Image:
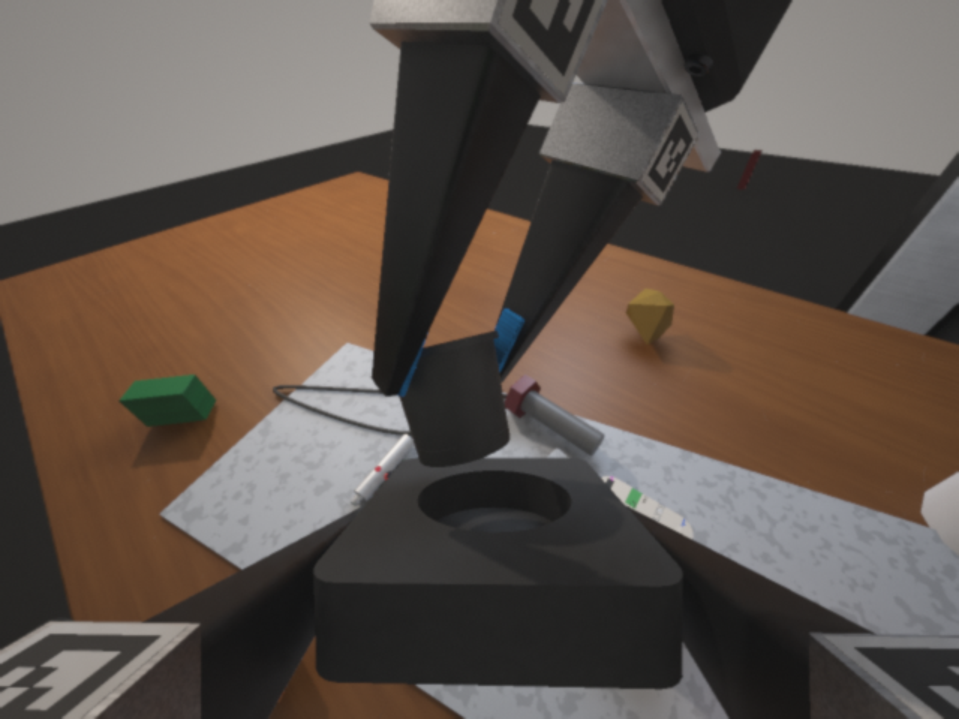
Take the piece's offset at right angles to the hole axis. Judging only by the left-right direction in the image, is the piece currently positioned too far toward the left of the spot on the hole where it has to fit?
Yes
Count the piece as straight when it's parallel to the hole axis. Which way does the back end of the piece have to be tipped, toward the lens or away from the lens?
Away from the lens
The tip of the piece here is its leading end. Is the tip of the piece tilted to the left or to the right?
The tip is tilted to the right.
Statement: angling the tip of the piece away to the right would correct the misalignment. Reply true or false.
false
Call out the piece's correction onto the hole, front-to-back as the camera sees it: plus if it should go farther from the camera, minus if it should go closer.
-5 mm
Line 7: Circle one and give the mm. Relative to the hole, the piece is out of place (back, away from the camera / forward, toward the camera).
Back, away from the camera, 5 mm
